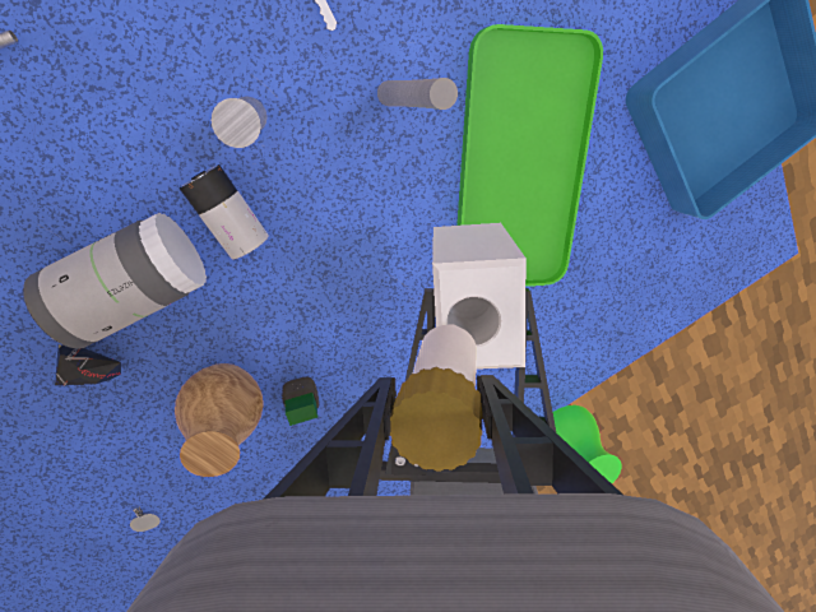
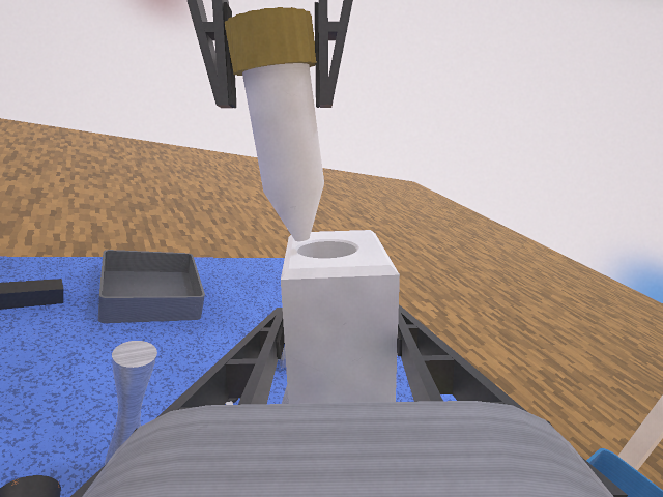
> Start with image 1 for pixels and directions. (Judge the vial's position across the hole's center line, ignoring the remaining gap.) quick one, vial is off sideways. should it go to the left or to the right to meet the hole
to the right
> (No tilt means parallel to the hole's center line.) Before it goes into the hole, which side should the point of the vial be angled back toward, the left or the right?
It should be angled back toward the left.
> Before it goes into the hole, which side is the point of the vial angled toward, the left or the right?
It's angled toward the right.
